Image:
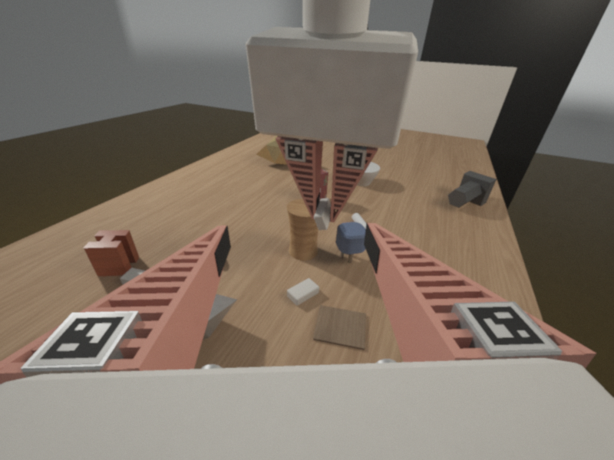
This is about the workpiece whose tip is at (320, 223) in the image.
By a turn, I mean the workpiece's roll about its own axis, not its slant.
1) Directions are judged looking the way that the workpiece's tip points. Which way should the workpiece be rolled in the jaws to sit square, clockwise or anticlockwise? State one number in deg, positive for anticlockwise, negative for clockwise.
18.6

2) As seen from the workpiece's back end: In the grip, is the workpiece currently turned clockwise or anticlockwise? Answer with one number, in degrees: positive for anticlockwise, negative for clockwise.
-18.6

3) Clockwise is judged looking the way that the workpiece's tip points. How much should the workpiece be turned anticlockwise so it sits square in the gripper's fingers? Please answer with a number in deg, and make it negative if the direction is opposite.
18.6
